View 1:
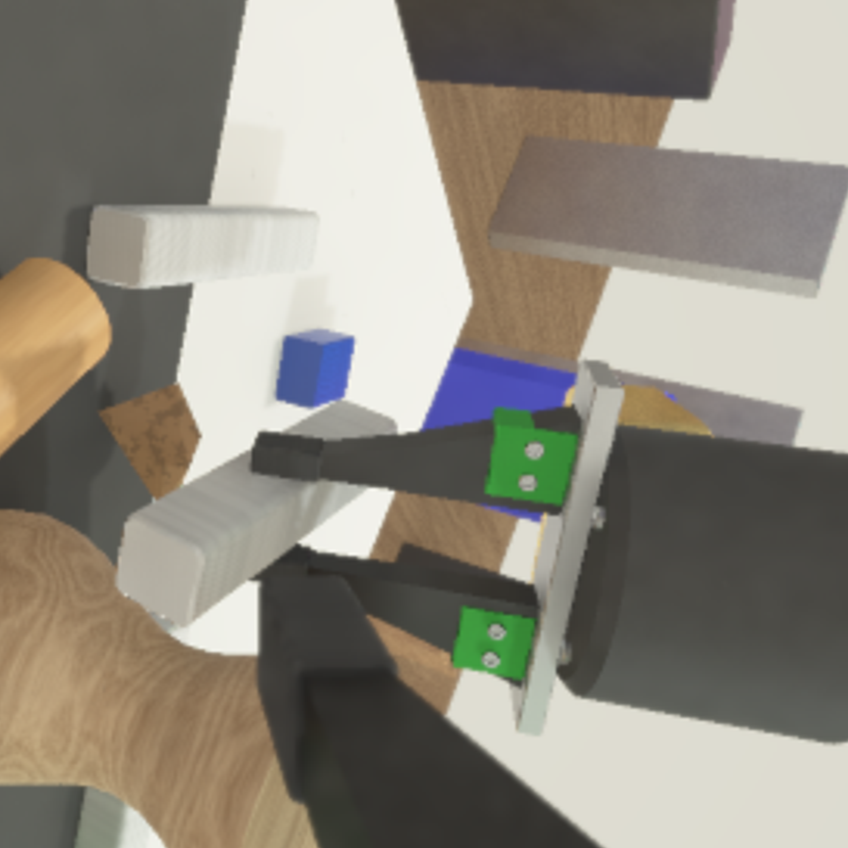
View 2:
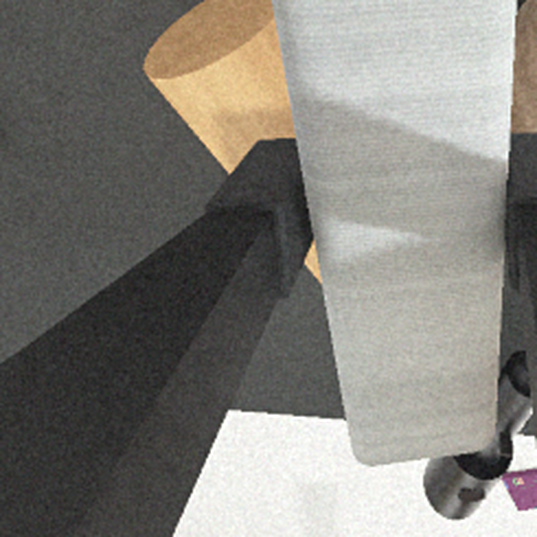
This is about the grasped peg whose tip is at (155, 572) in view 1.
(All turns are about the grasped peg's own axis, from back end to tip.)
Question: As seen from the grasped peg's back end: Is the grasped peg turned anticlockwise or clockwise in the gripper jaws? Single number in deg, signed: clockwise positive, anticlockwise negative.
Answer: -7
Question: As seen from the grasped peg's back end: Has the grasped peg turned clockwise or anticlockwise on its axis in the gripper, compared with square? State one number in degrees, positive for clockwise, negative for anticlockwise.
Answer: -7
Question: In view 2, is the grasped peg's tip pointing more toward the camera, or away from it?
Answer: Away
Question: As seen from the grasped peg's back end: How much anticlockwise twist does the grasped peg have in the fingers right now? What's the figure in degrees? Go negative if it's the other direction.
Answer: 7
